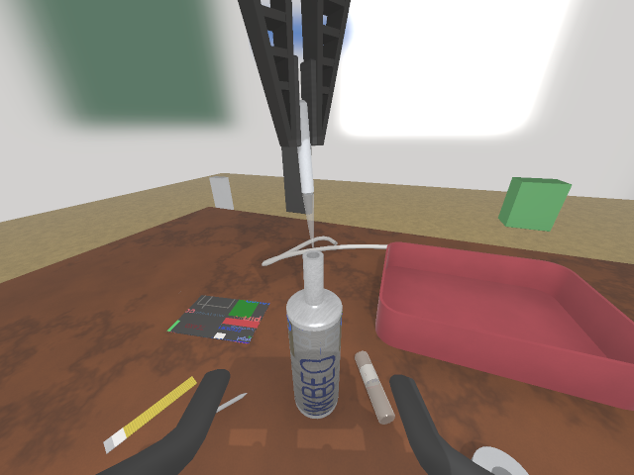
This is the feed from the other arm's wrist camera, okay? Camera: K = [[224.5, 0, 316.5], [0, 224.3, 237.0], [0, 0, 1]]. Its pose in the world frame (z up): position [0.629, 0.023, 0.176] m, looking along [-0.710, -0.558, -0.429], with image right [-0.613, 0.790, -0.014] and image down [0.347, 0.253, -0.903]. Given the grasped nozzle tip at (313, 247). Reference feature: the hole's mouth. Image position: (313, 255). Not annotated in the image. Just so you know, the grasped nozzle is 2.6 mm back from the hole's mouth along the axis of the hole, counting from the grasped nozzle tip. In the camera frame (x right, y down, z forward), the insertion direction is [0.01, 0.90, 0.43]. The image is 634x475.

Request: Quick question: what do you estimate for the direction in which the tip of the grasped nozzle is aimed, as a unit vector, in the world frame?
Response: [0.01, 0.08, -1.00]
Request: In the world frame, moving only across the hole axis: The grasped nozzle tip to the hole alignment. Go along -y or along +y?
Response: +y
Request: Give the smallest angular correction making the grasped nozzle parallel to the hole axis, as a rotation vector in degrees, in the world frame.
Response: [-5, 0, 0]
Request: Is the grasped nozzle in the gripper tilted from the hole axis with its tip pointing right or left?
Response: right
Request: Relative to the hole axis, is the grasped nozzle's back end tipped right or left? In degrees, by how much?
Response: left, 3°
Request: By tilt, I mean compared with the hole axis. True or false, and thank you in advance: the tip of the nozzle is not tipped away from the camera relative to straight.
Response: True
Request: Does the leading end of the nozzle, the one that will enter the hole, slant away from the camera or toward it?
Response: toward
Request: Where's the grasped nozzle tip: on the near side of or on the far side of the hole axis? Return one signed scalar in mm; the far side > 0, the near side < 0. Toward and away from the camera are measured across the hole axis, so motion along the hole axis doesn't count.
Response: 3.8
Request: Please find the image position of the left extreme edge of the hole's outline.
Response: (306, 255)
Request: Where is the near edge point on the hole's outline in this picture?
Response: (313, 258)
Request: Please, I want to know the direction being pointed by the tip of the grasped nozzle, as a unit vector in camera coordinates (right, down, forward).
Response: [0.08, 0.92, 0.38]
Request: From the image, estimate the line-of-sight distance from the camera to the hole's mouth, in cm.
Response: 11.6 cm
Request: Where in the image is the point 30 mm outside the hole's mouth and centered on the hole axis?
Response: (311, 198)
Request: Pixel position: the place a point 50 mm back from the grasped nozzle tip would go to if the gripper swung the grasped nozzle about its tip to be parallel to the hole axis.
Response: (310, 144)
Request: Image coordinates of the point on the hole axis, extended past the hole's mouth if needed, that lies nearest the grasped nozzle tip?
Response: (312, 250)
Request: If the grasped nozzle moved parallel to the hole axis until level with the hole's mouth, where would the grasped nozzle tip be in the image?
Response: (313, 251)
